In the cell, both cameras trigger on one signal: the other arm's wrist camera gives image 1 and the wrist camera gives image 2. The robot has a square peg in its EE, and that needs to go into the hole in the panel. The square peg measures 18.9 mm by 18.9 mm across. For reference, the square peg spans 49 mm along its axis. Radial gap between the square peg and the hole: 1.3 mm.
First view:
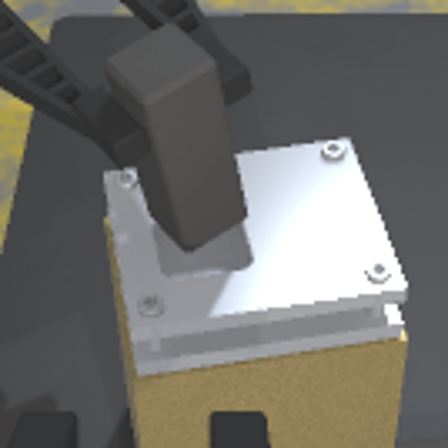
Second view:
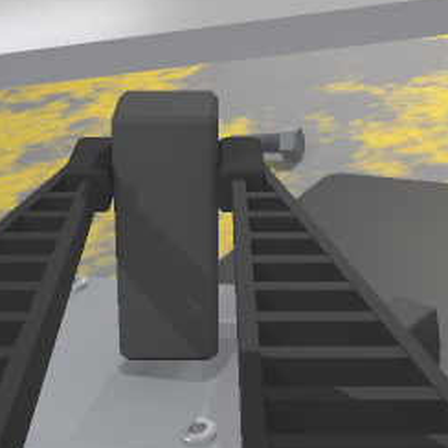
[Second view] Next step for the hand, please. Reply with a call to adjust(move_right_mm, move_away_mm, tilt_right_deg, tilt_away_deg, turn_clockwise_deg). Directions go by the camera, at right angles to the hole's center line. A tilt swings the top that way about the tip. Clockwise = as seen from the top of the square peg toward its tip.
adjust(2.4, 3.5, -10, 1, 23)
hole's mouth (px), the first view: [202, 243]
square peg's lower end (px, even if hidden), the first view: [199, 217]
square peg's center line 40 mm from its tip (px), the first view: [166, 92]
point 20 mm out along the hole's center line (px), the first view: [198, 178]
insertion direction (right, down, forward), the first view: [0.04, 0.63, 0.77]
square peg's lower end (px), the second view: [170, 337]
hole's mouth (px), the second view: [184, 346]
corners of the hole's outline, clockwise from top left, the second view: [161, 315], [251, 321], [211, 381], [114, 371]
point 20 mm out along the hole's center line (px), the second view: [166, 260]
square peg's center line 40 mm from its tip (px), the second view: [167, 149]
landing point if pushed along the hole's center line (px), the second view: [175, 357]
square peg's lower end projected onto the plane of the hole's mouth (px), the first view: [200, 231]
